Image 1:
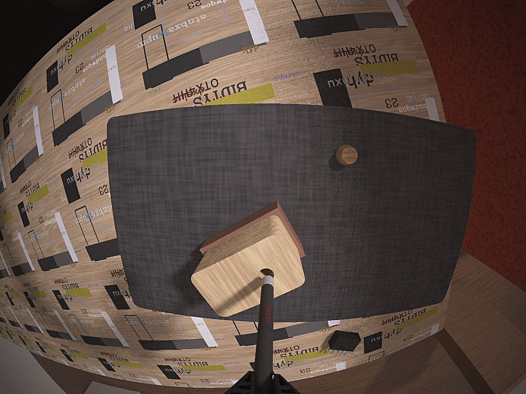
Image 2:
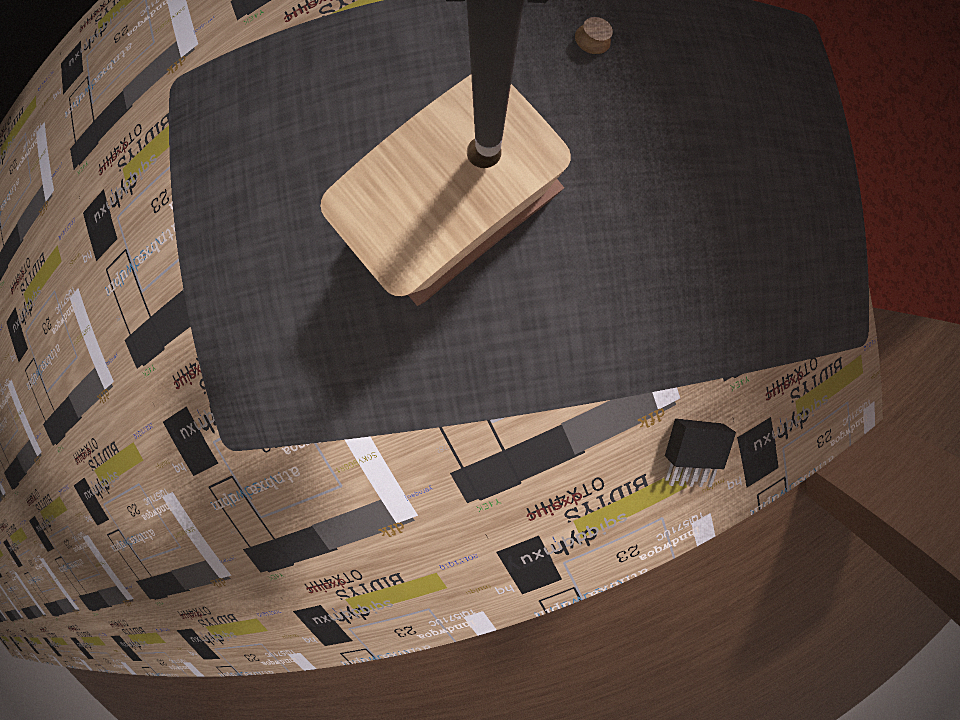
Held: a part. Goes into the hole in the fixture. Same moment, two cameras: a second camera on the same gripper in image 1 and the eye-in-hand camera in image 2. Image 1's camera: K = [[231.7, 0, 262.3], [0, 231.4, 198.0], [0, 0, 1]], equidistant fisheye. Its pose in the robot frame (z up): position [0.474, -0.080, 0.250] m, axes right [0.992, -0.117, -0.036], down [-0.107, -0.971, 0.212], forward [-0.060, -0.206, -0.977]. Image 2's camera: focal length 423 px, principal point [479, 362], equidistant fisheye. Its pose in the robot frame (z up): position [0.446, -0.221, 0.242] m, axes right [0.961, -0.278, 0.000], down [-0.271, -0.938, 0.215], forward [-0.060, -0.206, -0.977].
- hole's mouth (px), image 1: [266, 275]
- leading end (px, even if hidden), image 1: [267, 279]
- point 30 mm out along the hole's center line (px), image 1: [265, 296]
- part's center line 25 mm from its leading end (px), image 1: [267, 298]
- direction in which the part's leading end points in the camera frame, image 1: [0.04, -0.21, 0.98]
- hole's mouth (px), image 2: [484, 151]
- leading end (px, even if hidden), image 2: [488, 145]
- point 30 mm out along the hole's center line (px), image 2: [485, 125]
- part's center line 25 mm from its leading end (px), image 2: [489, 122]
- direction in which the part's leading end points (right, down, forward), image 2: [0.01, -0.22, 0.98]
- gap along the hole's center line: 7.3 mm
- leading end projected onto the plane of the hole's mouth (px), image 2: [487, 150]
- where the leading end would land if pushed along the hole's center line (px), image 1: [268, 275]
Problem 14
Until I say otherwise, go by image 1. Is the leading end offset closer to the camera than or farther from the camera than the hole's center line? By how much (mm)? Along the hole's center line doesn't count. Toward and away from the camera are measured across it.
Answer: 0.2 mm closer
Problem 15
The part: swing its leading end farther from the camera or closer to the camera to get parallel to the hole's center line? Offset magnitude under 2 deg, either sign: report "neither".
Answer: neither
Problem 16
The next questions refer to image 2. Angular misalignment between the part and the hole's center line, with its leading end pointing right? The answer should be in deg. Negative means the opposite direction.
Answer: 0
